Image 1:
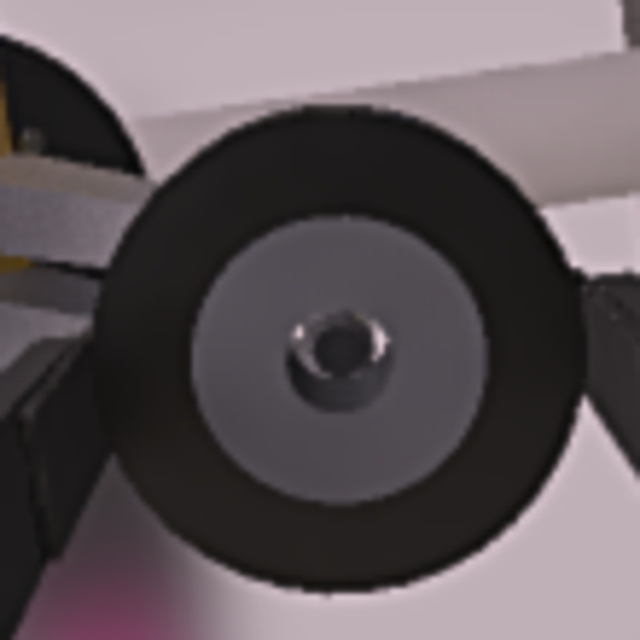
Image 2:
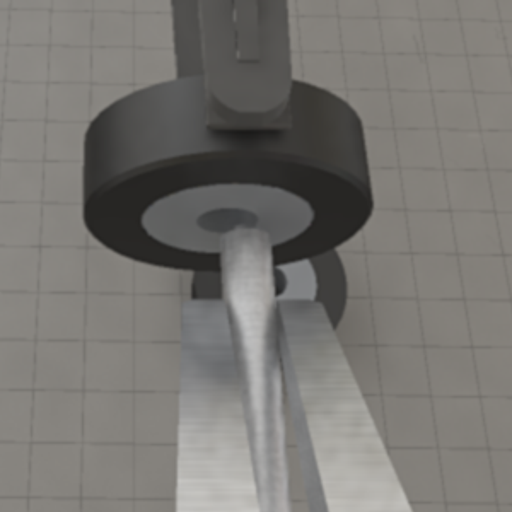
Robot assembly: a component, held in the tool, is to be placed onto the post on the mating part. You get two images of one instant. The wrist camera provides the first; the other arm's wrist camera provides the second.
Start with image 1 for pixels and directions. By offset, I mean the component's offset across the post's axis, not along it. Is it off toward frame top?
Yes

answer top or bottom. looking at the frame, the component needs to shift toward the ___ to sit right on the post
bottom
